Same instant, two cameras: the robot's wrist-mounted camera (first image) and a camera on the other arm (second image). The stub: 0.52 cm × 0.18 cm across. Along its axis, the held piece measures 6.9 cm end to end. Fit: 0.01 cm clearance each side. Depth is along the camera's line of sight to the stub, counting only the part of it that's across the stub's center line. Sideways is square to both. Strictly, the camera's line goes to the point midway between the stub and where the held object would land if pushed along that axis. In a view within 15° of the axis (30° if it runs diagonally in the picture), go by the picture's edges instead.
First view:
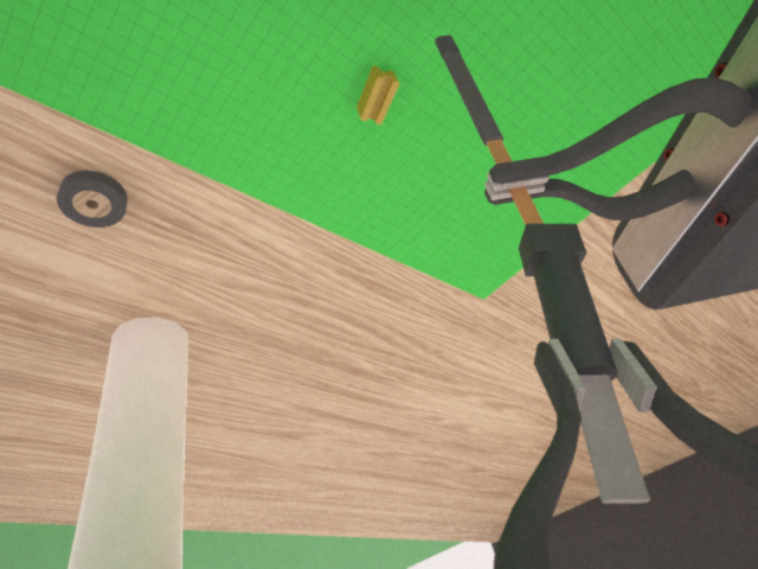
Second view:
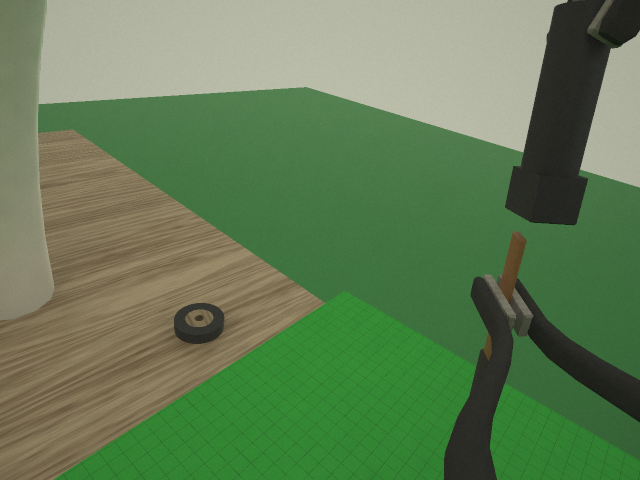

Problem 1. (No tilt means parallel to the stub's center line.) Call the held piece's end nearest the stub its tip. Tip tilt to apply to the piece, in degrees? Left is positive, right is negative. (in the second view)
+2°

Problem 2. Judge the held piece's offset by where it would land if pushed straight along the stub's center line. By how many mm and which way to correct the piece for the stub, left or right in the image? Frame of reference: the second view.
2.7 mm left

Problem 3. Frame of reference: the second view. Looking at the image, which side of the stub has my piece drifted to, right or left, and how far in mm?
Right, 2.7 mm

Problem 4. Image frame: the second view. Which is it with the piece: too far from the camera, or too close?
Too far from the camera, 1.7 mm.

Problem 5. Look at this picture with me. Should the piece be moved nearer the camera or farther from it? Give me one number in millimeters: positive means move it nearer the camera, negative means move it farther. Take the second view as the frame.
+1.7 mm

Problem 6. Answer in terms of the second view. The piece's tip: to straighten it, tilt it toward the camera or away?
Away, by 11°.

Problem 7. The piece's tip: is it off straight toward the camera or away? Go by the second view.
Toward, by 11°.

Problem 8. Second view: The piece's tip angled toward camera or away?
toward
